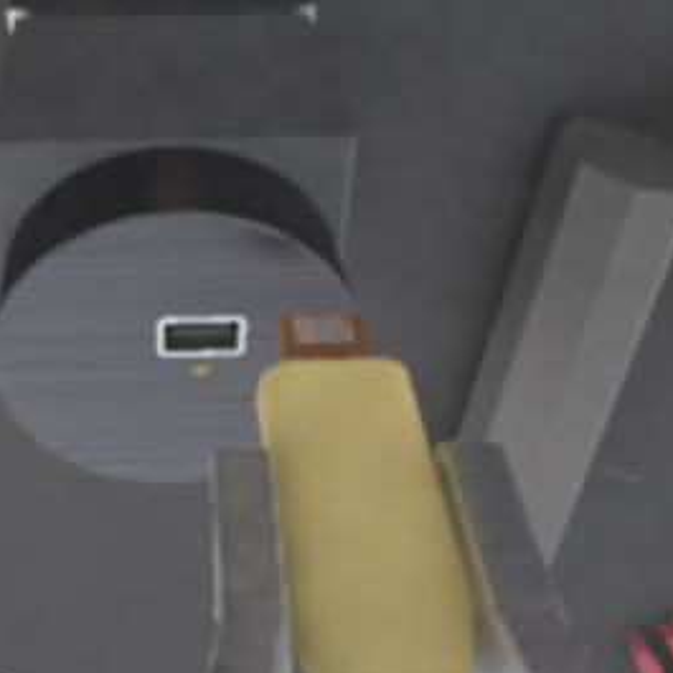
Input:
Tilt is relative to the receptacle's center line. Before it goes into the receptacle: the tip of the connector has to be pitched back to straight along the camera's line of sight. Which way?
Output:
Away from the lens
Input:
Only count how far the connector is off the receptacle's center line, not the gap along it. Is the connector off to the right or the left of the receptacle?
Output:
It's off to the right.
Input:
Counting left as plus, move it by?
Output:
15 mm
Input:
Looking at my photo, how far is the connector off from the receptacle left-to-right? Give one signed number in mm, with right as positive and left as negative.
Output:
+15 mm
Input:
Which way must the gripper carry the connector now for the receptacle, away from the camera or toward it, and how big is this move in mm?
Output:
Away from the camera, 7 mm.
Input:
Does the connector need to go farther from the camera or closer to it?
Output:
Farther from the camera, by 7 mm.
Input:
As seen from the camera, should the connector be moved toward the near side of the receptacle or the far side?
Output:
far
